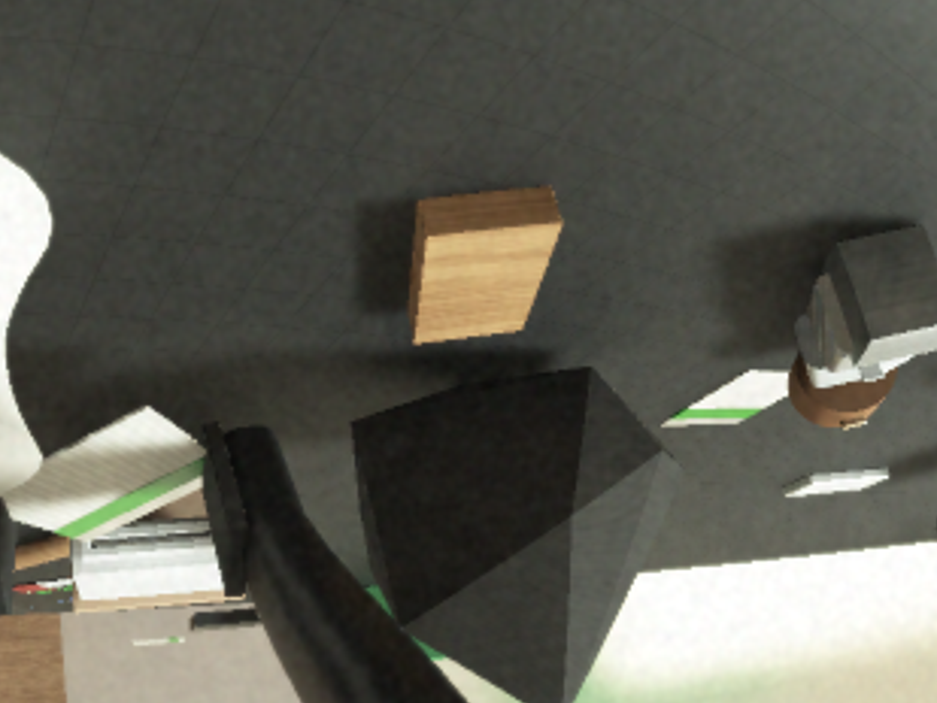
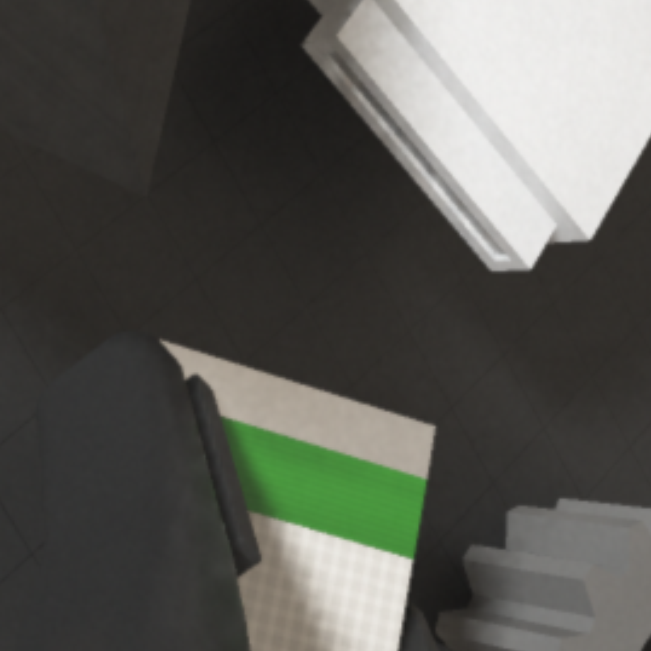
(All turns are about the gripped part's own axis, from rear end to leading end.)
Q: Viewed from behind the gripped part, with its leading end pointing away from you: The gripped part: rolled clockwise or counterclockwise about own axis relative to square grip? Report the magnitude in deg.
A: 16 deg counterclockwise
